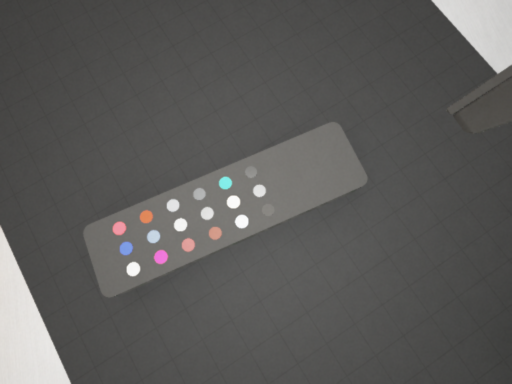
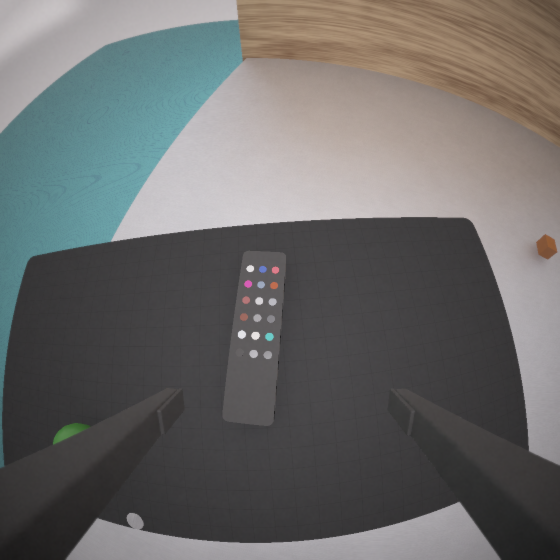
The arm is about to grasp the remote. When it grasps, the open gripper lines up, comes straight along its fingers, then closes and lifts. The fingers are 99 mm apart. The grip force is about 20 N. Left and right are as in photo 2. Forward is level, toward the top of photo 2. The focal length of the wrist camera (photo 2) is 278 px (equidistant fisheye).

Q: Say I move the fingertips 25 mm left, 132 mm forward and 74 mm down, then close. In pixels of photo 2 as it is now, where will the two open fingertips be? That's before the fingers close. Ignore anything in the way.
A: (202, 246) and (312, 245)

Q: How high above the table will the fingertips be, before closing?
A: 43 mm

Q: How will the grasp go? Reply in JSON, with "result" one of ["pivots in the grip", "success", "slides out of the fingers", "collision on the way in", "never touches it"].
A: {"result": "never touches it"}

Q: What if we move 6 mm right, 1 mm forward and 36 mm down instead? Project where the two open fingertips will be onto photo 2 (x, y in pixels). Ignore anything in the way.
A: (214, 399) and (377, 397)

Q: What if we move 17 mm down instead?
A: (194, 399) and (377, 400)

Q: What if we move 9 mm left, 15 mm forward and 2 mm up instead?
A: (166, 367) and (369, 370)

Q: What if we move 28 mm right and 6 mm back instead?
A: (239, 415) and (437, 404)

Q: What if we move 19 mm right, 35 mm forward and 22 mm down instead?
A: (231, 340) and (399, 338)

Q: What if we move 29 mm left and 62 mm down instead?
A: (176, 397) and (315, 403)

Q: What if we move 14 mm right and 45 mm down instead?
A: (229, 401) and (383, 398)
